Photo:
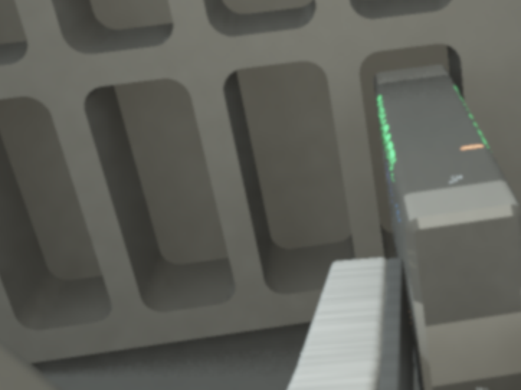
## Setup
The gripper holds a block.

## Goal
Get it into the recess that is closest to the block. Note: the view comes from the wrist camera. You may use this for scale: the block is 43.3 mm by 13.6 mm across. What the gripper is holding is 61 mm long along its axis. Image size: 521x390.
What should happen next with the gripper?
It's lined up and straight, so push it straight in.
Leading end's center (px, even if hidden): [420, 173]
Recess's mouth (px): [421, 167]
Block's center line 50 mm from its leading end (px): [463, 321]
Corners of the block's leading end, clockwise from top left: [377, 76], [440, 67], [458, 260], [402, 268]
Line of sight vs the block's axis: 25°
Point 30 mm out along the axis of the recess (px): [442, 240]
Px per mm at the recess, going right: 5.1
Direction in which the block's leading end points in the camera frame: [-0.12, -0.40, 0.91]
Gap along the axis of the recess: 0.0017 m
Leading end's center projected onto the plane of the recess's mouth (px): [419, 170]
